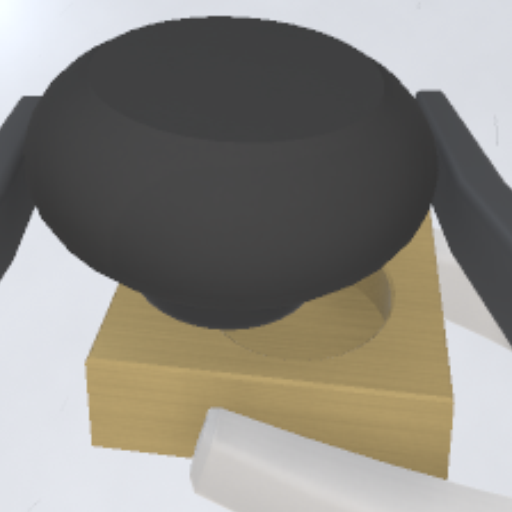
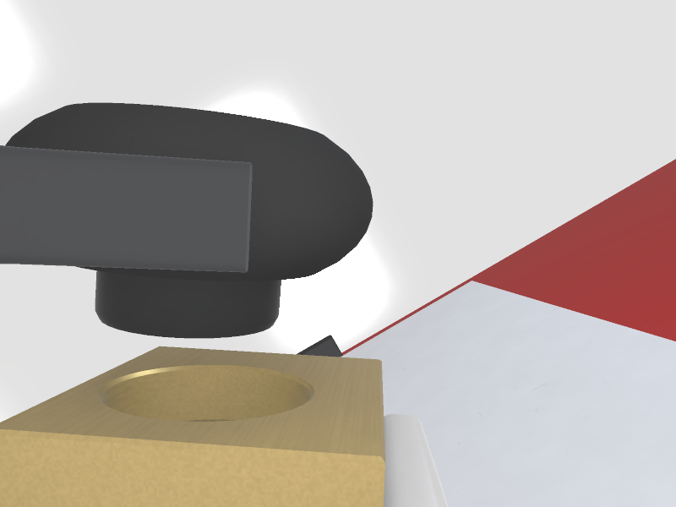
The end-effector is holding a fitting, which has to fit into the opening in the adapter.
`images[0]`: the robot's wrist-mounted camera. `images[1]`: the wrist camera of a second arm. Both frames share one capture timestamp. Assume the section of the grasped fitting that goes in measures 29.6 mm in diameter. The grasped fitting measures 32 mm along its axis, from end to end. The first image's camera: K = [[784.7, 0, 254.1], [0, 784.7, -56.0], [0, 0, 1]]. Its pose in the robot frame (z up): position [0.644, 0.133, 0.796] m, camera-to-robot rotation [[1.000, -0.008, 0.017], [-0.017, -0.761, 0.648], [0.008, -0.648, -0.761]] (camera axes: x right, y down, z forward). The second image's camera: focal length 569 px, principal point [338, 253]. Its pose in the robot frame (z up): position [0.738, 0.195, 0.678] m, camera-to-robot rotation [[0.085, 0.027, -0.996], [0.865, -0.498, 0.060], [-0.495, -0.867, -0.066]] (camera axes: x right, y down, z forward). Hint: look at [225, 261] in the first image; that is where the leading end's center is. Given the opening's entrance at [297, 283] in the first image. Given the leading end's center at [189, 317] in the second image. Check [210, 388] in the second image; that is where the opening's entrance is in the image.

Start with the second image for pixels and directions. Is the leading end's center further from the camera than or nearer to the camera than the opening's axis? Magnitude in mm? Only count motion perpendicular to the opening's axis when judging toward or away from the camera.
further, 12 mm
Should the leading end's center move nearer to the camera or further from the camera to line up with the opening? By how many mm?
nearer, 12 mm
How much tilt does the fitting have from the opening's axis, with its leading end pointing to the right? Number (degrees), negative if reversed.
-1
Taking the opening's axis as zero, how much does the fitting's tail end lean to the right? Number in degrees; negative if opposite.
1
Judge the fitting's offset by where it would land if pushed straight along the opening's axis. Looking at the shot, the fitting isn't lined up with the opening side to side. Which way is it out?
Left
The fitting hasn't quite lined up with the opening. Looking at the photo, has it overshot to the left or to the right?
It has overshot to the left.
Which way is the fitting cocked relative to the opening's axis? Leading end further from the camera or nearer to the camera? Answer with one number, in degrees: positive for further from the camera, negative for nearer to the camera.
4
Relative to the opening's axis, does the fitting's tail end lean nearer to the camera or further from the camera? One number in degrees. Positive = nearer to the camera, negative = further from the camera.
4
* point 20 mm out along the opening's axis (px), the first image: [298, 175]
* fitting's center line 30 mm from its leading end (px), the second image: [201, 137]
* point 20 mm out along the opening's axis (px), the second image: [216, 254]
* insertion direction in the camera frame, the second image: [-0.05, 1.00, 0.02]
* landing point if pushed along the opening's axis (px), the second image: [187, 369]
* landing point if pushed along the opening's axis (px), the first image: [226, 308]
